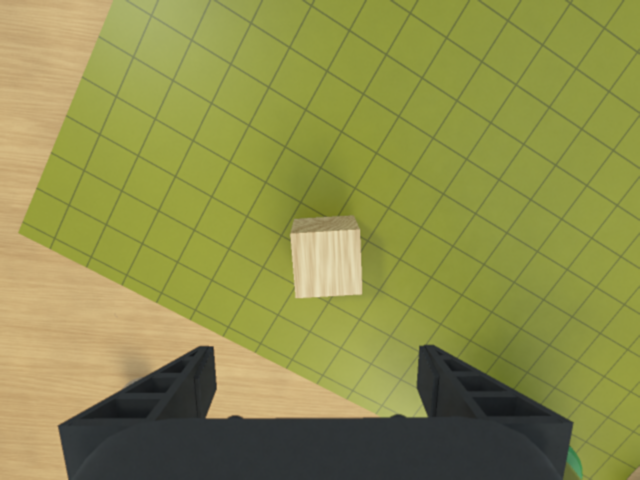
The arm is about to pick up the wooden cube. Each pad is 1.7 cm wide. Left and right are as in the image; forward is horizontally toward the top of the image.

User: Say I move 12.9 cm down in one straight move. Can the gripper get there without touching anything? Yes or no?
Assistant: Yes

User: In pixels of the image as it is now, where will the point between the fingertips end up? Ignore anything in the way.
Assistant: (316, 256)

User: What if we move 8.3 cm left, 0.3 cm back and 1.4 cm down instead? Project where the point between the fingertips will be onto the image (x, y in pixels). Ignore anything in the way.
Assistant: (97, 354)

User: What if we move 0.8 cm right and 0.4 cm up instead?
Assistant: (339, 373)

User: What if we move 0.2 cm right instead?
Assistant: (322, 366)

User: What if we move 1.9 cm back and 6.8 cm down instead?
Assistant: (316, 325)
